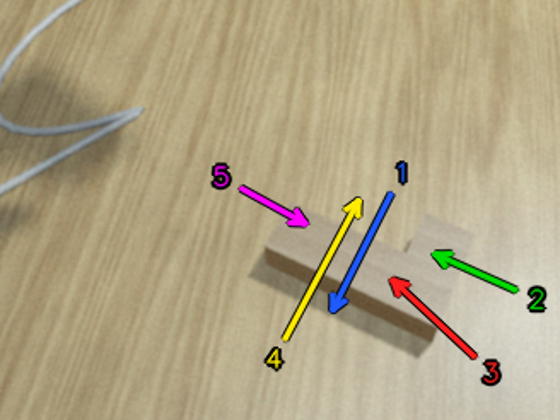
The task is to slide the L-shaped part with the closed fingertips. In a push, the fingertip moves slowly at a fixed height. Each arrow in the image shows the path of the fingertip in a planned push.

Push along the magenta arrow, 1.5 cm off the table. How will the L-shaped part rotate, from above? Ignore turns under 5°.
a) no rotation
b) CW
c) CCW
a

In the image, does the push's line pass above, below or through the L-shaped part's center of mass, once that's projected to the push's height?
Through it

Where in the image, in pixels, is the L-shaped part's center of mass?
(376, 266)

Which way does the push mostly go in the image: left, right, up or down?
right

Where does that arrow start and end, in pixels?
From (241, 188) to (305, 223)
